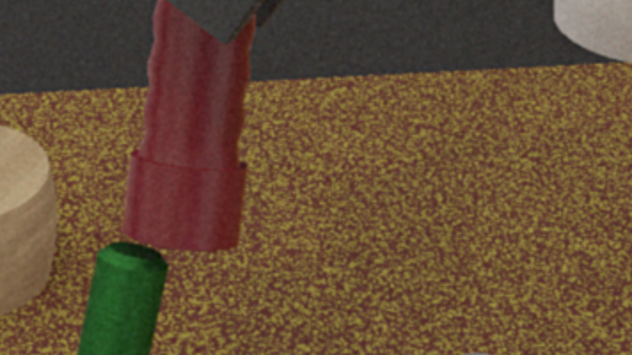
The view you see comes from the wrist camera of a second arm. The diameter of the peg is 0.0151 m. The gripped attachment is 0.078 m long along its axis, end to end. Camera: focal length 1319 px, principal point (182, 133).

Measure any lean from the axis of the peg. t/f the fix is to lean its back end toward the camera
true

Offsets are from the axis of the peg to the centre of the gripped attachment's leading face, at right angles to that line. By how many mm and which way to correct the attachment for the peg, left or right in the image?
8.5 mm left

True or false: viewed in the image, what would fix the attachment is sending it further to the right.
False

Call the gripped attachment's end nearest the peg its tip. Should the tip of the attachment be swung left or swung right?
It should be swung left.

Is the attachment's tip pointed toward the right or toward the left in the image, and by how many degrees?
Toward the right, 5.6°

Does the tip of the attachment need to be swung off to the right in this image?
No.

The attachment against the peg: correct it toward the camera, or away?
toward the camera
